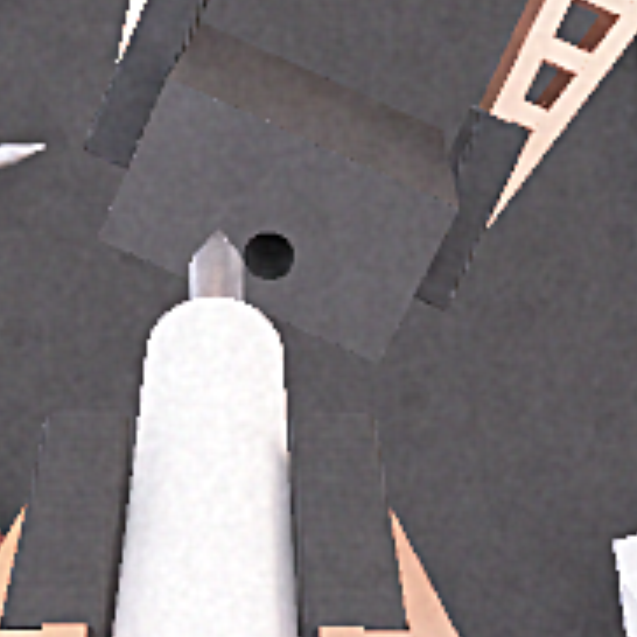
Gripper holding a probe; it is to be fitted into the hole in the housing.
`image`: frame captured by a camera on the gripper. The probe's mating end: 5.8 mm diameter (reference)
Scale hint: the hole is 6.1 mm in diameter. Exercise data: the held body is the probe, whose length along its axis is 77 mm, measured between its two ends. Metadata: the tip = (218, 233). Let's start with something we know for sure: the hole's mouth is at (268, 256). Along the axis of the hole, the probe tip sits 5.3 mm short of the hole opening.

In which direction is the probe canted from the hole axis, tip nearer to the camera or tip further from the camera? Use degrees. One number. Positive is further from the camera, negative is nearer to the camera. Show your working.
If it were straight, the probe would be seen about 19° from end-on
It's seen about 25° from end-on
Its back end leans 25 - 19 = 6° further from the camera, so its tip points nearer to the camera
So: -6
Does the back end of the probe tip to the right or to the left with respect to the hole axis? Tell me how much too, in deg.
Right, 6°
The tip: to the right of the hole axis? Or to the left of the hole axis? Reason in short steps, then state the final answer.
Tip at (218, 233), hole at (268, 256)
Gap along the axis ≈ 5.3 mm
Pushed straight in, it lands at (222, 219)
Its miss has a component of 53.9 px to the left
Scale that way ≈ 8.33 px/mm
Offset = 53.9 / 8.33 = 6.5 mm
So: Left
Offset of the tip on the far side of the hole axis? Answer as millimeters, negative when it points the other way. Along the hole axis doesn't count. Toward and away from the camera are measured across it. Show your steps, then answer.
Tip at (218, 233), hole at (268, 256)
Gap along the axis ≈ 5.3 mm
Pushed straight in, it lands at (222, 219)
Its miss has a component of 24.3 px nearer to the camera
Scale that way ≈ 7.88 px/mm
Offset = 24.3 / 7.88 = 3.1 mm
So: -3.1
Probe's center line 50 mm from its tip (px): (210, 491)
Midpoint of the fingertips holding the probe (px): (210, 463)
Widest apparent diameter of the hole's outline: 51 px
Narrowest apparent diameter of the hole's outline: 48 px
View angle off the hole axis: 20°
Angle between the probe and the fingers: 0°
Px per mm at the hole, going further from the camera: 7.8
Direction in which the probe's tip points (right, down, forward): [0.02, -0.40, 0.92]
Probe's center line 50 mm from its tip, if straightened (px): (158, 424)
